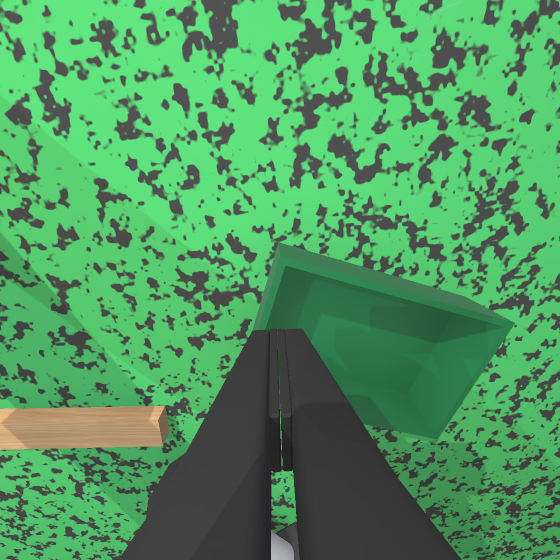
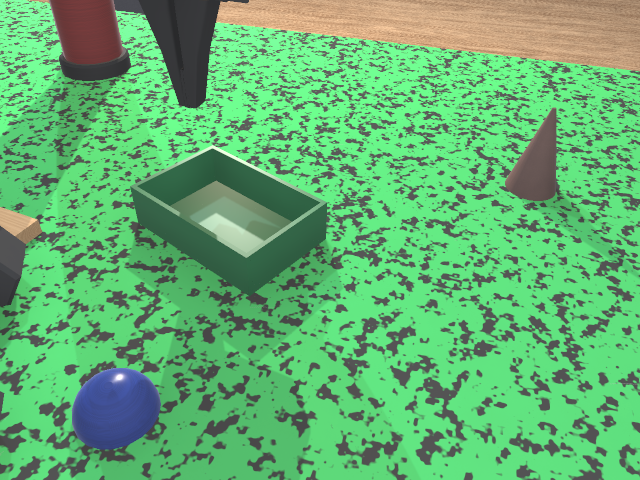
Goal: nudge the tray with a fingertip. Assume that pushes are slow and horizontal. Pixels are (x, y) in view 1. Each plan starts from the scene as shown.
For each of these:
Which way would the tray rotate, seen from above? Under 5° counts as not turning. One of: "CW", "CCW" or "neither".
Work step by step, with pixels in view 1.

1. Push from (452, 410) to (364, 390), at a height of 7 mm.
Center of mass: (356, 338)
Looking along the push, its line passes 47 mm left of the center of mass.
Pushing on the left turns it clockwise.
Answer: CW

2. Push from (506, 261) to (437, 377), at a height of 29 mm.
Center of mass: (356, 338)
Looking along the push, its line passes 56 mm left of the center of mass.
Pushing on the left turns it clockwise.
Answer: CW

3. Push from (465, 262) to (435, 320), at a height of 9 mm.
Center of mass: (356, 338)
Looking along the push, its line passes 52 mm left of the center of mass.
Pushing on the left turns it clockwise.
Answer: CW

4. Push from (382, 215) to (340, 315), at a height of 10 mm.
Center of mass: (356, 338)
Looking along the push, its line passes 16 mm right of the center of mass.
Pushing on the right turns it counterclockwise.
Answer: CCW

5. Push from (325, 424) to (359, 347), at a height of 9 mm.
Center of mass: (356, 338)
Looking along the push, its line passes 7 mm right of the center of mass.
Pushing on the right turns it counterclockwise.
Answer: CCW
